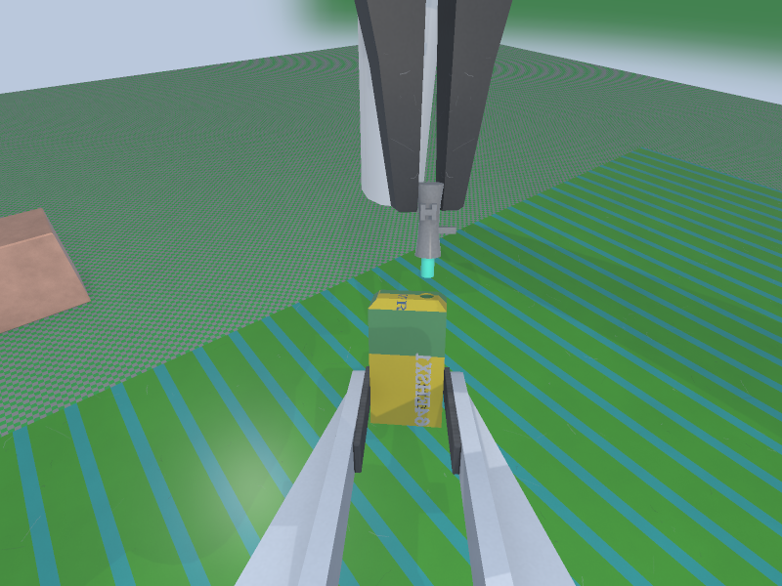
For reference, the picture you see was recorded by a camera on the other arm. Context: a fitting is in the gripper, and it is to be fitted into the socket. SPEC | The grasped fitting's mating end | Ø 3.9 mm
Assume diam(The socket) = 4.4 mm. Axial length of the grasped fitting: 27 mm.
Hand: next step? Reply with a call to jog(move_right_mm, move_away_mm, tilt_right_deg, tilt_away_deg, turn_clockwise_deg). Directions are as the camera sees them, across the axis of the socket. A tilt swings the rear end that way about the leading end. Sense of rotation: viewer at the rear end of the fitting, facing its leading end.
jog(0.0, 0.0, 0, 0, 0)
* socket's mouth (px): (426, 295)
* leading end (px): (427, 275)
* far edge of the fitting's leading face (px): (427, 273)
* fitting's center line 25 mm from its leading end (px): (429, 189)
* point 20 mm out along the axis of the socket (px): (428, 229)
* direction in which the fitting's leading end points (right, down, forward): [0.00, 0.93, 0.36]
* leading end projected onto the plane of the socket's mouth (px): (426, 295)
